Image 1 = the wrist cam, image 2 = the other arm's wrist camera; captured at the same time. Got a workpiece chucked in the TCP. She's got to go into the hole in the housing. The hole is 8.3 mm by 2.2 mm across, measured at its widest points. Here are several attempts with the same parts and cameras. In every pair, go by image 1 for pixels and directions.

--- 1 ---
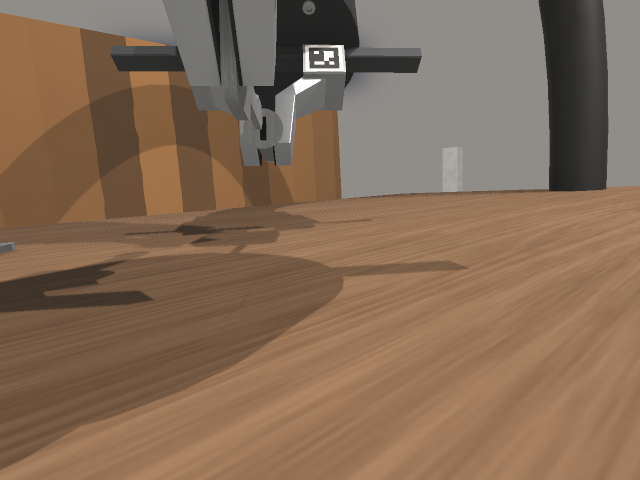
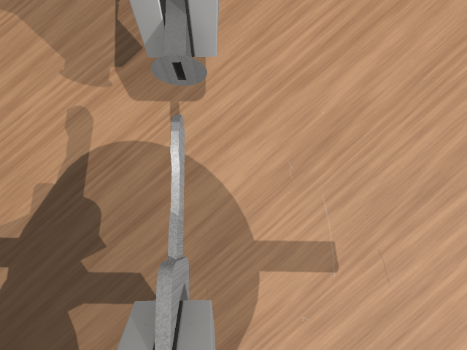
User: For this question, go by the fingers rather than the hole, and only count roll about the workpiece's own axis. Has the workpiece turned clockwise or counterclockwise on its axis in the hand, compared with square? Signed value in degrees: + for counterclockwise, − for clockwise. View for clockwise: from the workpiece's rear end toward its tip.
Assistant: 0
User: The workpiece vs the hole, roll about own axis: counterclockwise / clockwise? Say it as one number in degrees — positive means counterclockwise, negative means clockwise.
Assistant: 0
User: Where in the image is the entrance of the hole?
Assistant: (263, 128)

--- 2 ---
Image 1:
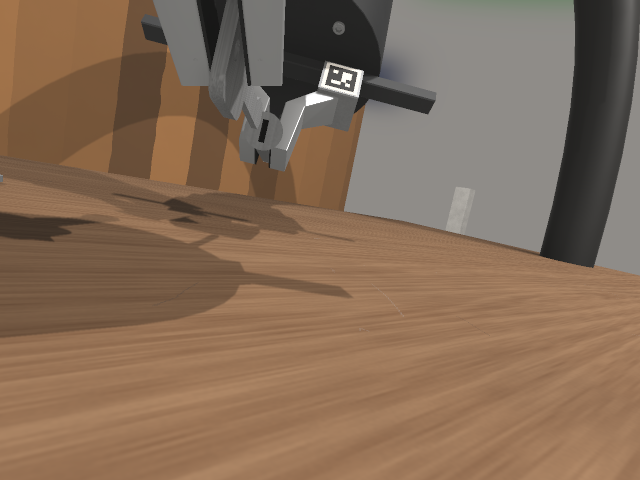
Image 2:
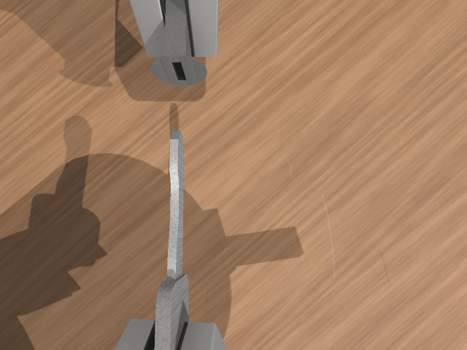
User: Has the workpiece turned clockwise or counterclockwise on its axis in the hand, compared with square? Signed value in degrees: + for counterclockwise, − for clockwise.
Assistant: -14
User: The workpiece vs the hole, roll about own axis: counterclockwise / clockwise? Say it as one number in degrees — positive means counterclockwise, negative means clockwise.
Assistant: 0
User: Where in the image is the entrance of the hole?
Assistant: (263, 130)

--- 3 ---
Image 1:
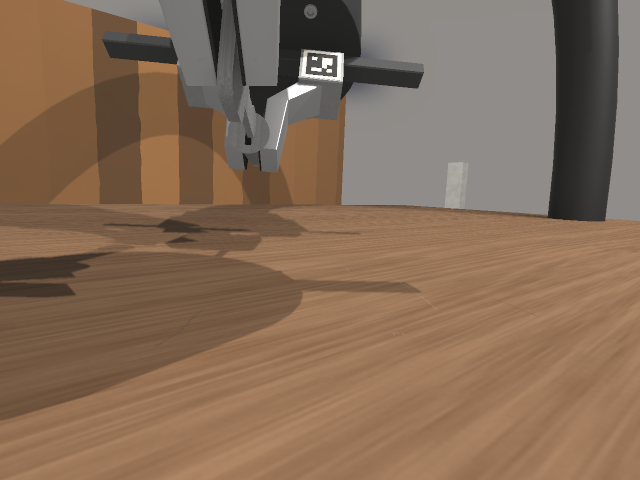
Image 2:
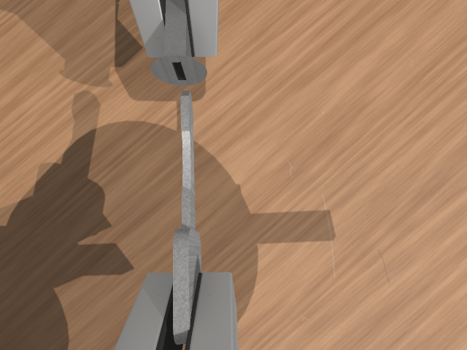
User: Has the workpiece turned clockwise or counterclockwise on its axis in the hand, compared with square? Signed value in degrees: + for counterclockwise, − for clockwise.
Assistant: -6
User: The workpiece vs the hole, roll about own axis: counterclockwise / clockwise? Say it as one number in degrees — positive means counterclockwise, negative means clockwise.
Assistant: 0
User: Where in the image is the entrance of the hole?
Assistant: (248, 132)
